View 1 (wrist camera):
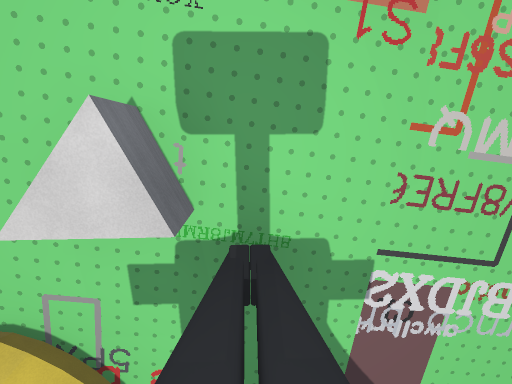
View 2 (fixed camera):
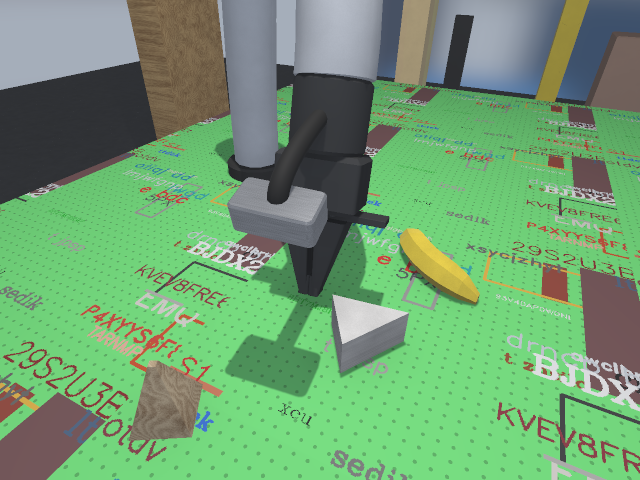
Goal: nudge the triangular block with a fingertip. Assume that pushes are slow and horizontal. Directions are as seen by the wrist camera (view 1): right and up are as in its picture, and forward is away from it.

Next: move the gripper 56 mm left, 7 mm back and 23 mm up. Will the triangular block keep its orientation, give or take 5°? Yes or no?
Yes

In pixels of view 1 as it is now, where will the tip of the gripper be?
(126, 211)
